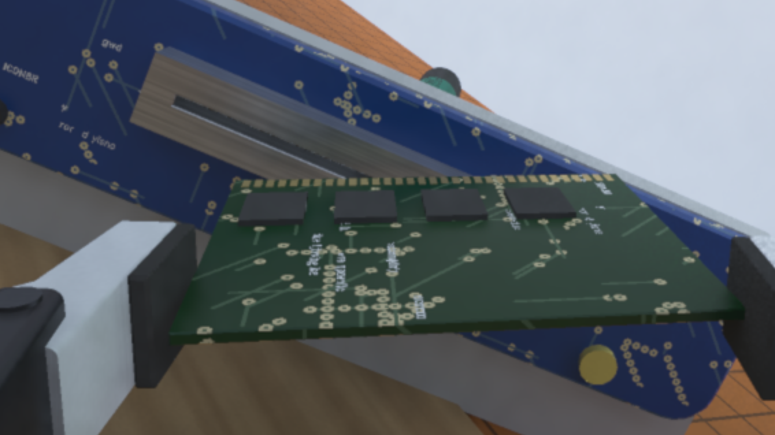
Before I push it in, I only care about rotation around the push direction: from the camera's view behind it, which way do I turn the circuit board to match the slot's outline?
Clockwise
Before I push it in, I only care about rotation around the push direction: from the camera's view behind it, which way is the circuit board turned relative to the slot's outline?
Counterclockwise
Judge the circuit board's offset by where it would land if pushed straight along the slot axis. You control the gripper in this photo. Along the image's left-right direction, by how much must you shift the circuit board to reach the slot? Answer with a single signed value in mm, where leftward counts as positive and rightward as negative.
+14.5 mm
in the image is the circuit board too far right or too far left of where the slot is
too far right
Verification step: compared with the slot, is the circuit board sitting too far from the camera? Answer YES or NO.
NO
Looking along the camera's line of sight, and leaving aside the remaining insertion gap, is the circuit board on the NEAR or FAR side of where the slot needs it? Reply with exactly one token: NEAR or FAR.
NEAR
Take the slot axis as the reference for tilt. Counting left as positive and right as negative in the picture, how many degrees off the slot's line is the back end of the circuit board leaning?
-7°
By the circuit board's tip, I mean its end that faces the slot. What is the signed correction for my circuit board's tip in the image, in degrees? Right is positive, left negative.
7°
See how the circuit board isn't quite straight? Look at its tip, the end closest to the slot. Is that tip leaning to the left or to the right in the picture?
Left
